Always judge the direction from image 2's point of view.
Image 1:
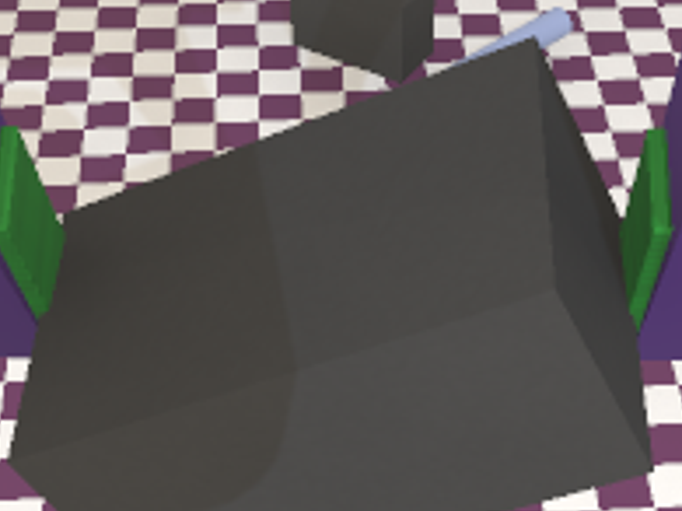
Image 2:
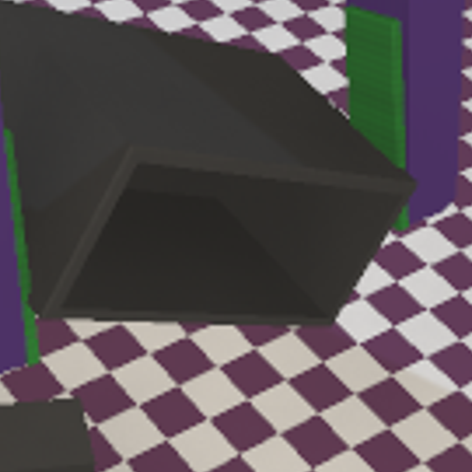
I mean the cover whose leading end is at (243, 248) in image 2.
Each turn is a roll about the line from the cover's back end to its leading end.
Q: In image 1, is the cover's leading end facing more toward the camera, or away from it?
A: Away
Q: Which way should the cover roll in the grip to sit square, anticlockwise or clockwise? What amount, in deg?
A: Anticlockwise, 25°
